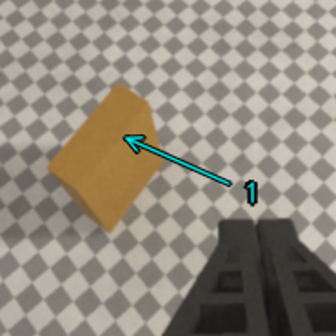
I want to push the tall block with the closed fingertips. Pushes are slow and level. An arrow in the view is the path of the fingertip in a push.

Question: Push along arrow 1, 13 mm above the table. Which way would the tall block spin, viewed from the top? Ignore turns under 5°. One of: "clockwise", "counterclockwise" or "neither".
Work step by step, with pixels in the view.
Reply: The push goes from [229, 183] to [126, 138].
In the view, it goes mostly left.
The center of mass is at [113, 164]. Projected to the push's height, it's at [122, 181].
The push's line passes above the center of mass.
Pushing left, above the center of mass, turns it counterclockwise.
Answer: counterclockwise
